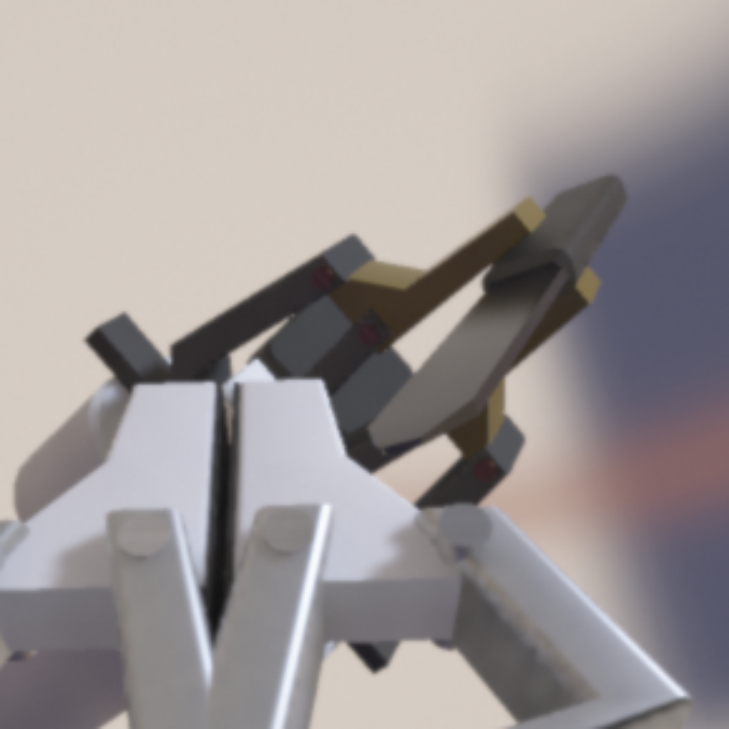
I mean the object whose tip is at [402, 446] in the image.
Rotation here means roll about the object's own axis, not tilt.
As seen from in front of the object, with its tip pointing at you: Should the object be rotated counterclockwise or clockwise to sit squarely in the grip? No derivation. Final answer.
Counterclockwise

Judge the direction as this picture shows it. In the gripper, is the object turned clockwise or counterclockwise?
Clockwise

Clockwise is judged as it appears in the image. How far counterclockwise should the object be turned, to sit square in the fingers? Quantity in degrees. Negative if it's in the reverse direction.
19
